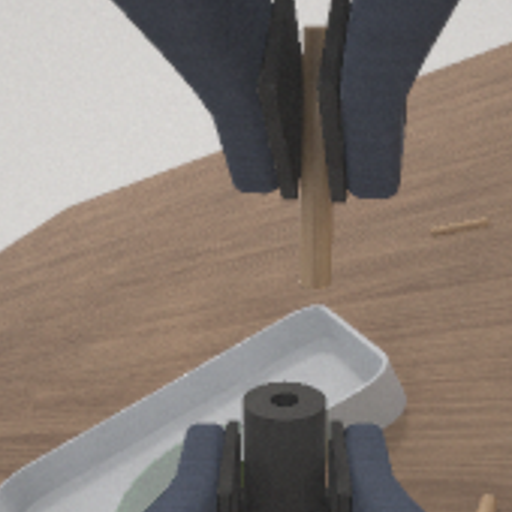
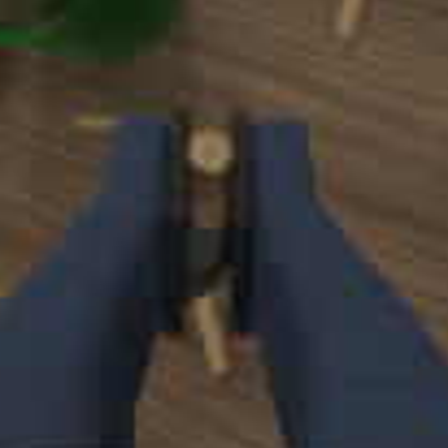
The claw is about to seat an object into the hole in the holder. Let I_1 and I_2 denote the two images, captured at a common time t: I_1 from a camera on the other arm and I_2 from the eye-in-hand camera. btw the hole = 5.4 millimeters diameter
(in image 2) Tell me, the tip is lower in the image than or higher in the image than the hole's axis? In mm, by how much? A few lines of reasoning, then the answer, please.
Tip at [208, 212], hole at [178, 223]
Gap along the axis ≈ 22.4 mm
Pushed straight in, it lands at [209, 236]
Its miss has a component of 12.8 px toward the bottom of the picture
Scale that way ≈ 5.91 px/mm
Offset = 12.8 / 5.91 = 2.2 mm
So: 2.2 mm lower

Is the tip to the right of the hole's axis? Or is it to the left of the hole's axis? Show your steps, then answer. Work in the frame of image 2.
Tip at [208, 212], hole at [178, 223]
Gap along the axis ≈ 22.4 mm
Pushed straight in, it lands at [209, 236]
Its miss has a component of 31.7 px to the right
Scale that way ≈ 5.9 px/mm
Offset = 31.7 / 5.9 = 5.4 mm
So: right
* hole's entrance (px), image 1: [284, 399]
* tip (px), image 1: [314, 285]
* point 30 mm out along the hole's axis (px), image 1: [284, 235]
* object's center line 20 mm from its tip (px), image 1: [317, 161]
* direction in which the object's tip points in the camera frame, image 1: [-0.01, 0.93, 0.37]
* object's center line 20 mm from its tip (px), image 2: [209, 185]
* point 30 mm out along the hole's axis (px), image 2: [171, 187]
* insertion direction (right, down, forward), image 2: [-0.01, 0.37, 0.93]
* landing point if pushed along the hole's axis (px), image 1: [312, 407]
